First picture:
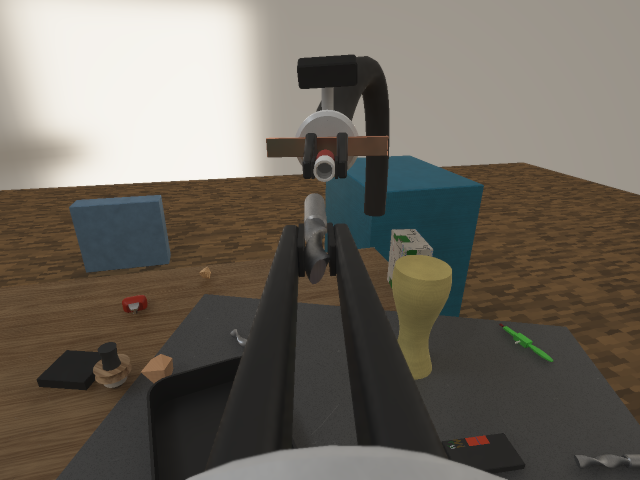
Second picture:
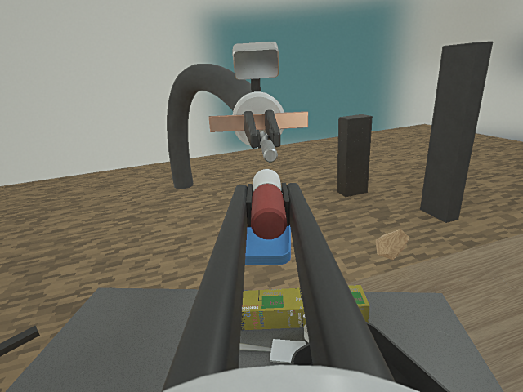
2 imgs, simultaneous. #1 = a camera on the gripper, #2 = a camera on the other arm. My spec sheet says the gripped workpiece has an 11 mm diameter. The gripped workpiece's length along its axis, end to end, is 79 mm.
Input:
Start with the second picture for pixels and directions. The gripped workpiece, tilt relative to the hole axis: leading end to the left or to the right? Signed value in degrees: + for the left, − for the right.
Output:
-3.4

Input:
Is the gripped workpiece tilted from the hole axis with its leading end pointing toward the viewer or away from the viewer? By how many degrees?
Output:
2.1 degrees toward

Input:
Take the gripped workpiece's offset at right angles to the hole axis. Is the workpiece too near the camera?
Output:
No

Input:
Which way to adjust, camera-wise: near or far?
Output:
Near.
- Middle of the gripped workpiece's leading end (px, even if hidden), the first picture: x=314, y=202
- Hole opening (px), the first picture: x=324, y=171
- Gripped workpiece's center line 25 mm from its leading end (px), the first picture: x=315, y=218
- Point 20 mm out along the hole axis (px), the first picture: x=323, y=177
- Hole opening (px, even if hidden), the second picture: x=266, y=181
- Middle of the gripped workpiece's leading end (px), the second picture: x=270, y=155
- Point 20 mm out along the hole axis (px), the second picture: x=266, y=170
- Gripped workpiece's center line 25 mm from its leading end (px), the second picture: x=268, y=148
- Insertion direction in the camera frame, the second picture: [0.00, 0.41, -0.91]
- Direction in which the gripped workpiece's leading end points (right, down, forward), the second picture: [0.06, 0.37, -0.93]
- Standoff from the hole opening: 63 mm
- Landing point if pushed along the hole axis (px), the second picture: x=274, y=188
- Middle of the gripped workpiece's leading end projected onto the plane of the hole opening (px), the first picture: x=318, y=176

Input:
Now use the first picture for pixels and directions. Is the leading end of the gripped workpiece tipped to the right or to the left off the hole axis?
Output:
Left

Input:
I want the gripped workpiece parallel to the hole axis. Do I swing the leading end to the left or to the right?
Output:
Right
